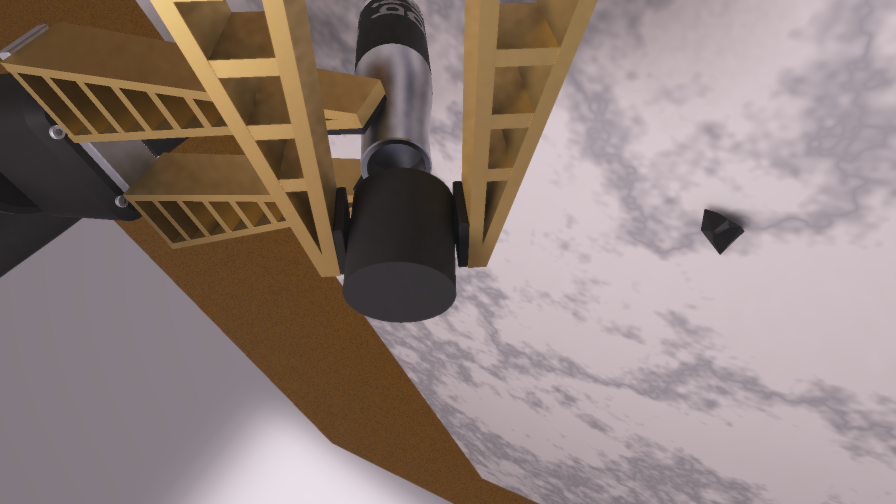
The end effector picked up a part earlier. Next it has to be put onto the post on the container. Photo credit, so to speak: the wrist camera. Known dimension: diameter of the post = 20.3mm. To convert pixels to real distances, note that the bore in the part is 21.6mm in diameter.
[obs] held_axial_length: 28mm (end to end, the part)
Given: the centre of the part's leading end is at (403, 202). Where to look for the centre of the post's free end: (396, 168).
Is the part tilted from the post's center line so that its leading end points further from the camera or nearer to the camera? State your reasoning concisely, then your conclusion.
If it were straight, the part would be seen about 39° from end-on
It's seen about 48° from end-on
Its tail end leans 48 - 39 = 9° further from the camera, so its leading end points nearer to the camera
Answer: Nearer
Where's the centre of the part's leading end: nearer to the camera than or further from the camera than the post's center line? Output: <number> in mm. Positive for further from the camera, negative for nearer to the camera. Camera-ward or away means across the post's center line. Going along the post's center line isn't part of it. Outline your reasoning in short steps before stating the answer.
Leading end at (403, 202), post at (396, 168)
Gap along the axis ≈ 18.7 mm
Pushed straight on, it lands at (401, 160)
Its miss has a component of 8.6 px nearer to the camera
Scale that way ≈ 2.93 px/mm
Offset = 8.6 / 2.93 = 2.9 mm
Answer: -2.9
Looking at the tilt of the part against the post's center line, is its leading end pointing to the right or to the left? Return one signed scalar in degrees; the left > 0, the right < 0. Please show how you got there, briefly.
Leading end at (403, 202)
20 mm back along its center line: (401, 266)
If it were straight, that would be at (406, 258)
The difference has a component of 5.7 px to the left
At about 4.32 px/mm, that's 5.7 / 4.32 = 1.3 mm
Its tail end leans asin(1.3 / 20) = 4° that way, so its leading end points to the right
Answer: -4
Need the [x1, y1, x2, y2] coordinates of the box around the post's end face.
[361, 139, 430, 195]
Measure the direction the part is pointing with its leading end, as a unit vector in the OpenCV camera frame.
[-0.02, -0.80, 0.60]
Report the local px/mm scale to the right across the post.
3.5
